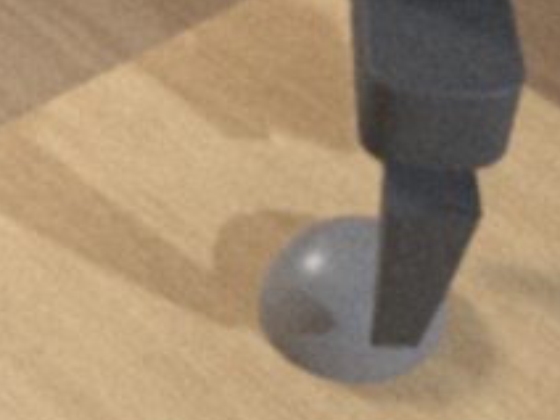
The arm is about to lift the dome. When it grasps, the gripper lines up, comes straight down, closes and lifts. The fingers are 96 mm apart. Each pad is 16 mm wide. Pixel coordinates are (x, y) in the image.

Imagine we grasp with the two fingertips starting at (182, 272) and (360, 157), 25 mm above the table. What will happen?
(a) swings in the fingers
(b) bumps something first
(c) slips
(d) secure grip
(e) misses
e
